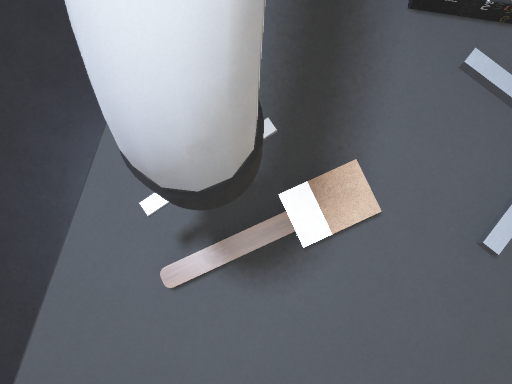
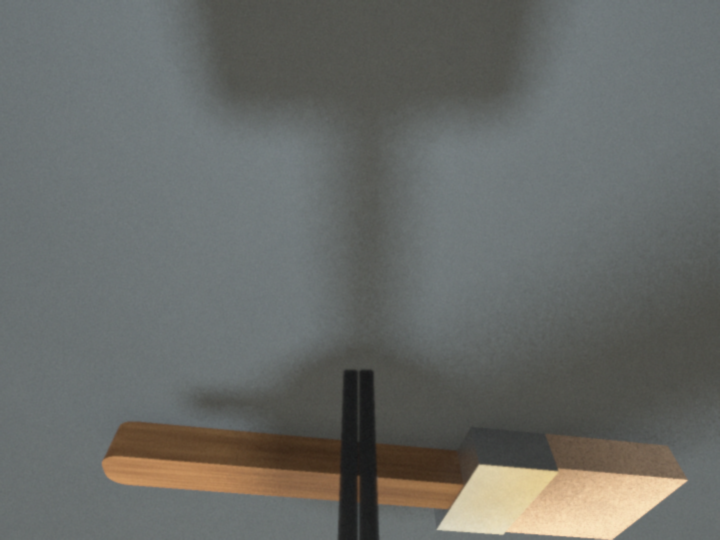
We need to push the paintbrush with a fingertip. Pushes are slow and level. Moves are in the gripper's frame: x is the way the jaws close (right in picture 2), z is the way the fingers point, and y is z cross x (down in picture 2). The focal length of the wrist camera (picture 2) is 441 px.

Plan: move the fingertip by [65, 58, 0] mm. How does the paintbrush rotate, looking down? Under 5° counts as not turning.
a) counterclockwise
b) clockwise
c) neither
b

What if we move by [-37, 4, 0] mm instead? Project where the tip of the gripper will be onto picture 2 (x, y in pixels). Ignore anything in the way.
[223, 390]
